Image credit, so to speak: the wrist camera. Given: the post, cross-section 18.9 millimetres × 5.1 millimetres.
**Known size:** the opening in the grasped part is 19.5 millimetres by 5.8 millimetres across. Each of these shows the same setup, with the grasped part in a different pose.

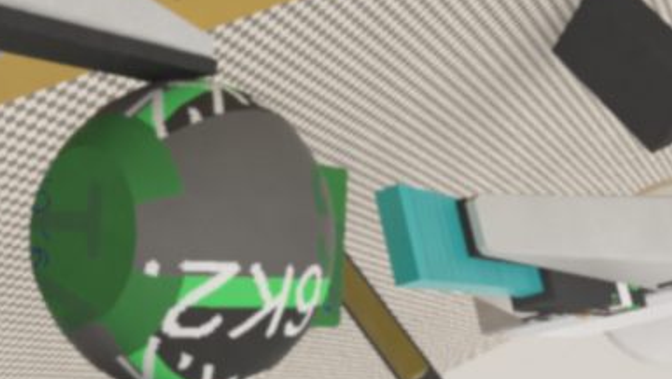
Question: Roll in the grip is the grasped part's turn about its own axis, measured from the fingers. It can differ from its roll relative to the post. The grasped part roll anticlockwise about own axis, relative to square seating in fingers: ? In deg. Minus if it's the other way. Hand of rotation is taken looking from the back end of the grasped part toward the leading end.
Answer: 0

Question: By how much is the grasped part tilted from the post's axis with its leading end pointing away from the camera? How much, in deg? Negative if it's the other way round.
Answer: -2

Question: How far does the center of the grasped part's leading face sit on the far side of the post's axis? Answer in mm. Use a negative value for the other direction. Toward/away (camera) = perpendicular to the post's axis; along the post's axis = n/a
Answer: 2.7
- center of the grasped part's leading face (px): (313, 247)
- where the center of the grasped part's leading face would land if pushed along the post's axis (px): (380, 255)

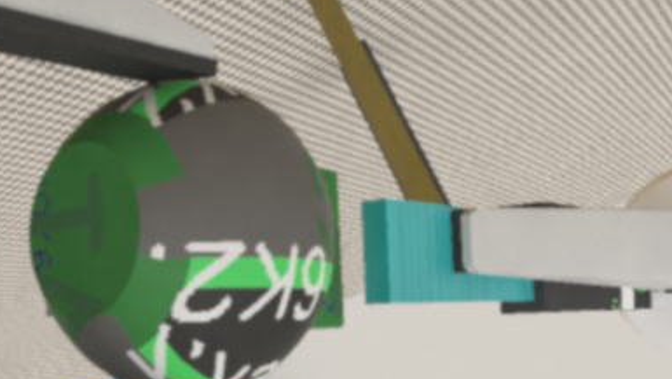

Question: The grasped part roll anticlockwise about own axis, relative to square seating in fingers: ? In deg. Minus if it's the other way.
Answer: 7

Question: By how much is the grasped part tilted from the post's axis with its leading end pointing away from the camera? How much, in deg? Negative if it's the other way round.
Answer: 1

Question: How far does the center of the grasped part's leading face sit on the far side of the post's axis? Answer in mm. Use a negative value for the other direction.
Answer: 4.2
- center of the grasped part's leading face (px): (309, 252)
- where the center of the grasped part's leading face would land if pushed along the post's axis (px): (355, 254)

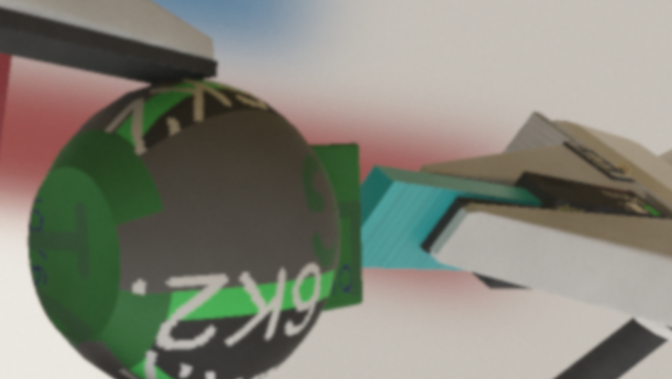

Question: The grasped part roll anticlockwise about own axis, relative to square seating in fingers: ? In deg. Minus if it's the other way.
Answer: 0

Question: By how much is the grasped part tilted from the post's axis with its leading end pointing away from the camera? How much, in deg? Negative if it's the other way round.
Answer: -5

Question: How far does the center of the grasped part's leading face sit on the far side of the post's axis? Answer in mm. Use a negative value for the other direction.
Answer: -1.8
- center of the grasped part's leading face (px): (331, 224)
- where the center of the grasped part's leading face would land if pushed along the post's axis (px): (361, 226)

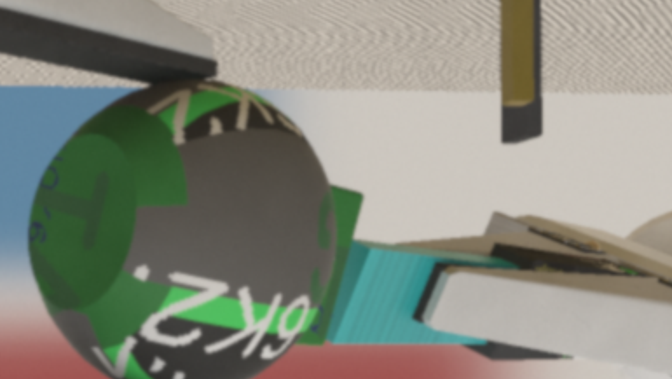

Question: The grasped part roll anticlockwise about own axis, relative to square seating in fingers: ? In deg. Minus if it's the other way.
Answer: -11

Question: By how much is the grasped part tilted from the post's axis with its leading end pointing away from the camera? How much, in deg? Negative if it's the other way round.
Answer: 0

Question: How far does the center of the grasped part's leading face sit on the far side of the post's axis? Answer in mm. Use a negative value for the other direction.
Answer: -2.0
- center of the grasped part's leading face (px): (314, 262)
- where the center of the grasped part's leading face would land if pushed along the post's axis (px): (352, 266)

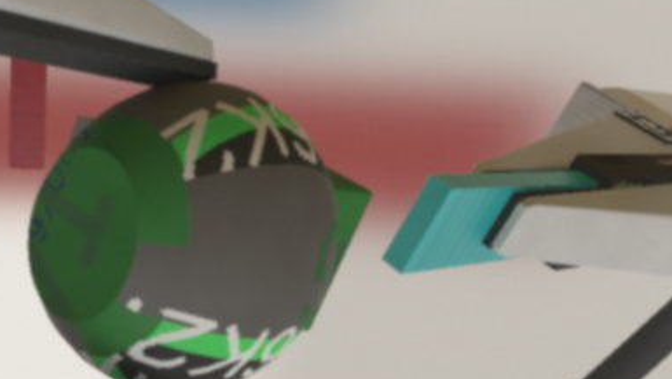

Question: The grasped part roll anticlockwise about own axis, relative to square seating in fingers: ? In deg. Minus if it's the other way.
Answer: -26

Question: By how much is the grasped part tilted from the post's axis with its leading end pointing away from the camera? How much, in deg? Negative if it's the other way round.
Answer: 3

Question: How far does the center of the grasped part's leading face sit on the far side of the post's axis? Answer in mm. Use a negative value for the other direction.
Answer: 4.7
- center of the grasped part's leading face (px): (313, 247)
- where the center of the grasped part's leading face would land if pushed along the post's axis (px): (394, 239)

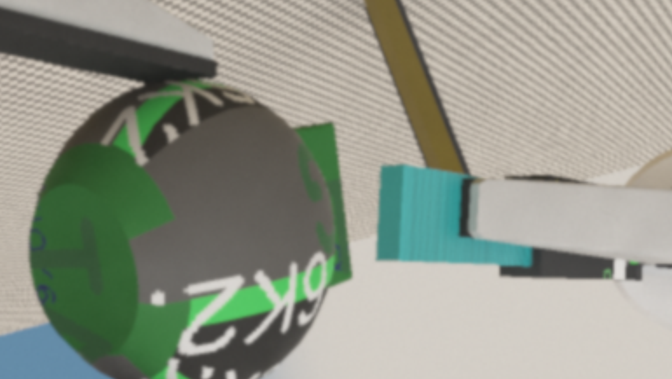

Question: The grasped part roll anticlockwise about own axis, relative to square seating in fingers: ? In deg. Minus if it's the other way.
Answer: 3

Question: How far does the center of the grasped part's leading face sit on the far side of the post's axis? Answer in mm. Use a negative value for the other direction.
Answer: -3.8
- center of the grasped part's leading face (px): (312, 203)
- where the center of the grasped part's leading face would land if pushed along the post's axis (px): (407, 213)

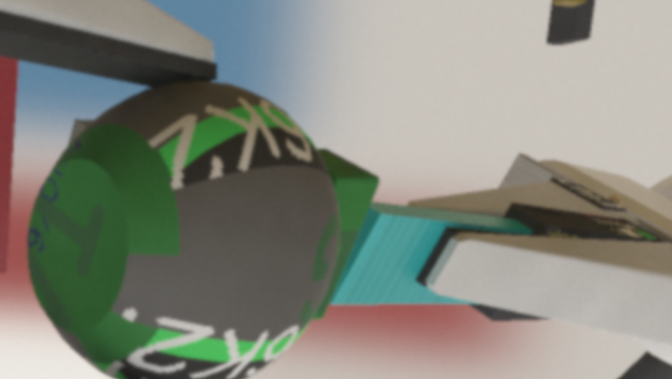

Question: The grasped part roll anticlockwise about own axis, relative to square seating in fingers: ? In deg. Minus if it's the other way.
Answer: -26

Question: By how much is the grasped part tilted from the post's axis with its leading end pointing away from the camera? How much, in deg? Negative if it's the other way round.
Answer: -2

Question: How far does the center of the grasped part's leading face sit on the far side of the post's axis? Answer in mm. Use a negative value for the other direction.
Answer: -2.3
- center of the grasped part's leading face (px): (323, 234)
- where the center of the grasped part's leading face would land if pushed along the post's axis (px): (357, 237)

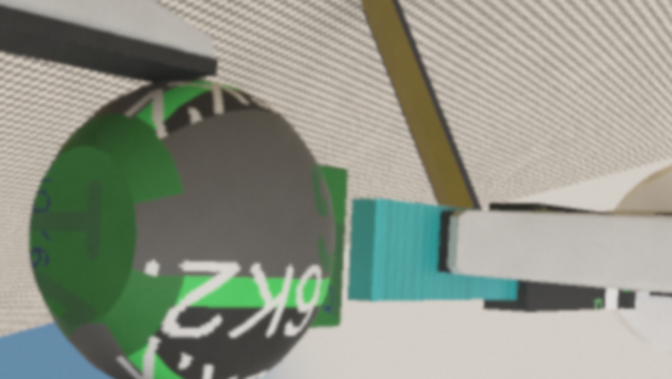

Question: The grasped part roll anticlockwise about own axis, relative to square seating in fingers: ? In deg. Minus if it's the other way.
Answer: 0

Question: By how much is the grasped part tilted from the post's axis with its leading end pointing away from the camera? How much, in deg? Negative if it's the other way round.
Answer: 0

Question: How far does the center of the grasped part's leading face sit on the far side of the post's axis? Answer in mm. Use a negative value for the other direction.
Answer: 0.0
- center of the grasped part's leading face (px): (313, 247)
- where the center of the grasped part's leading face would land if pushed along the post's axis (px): (361, 249)
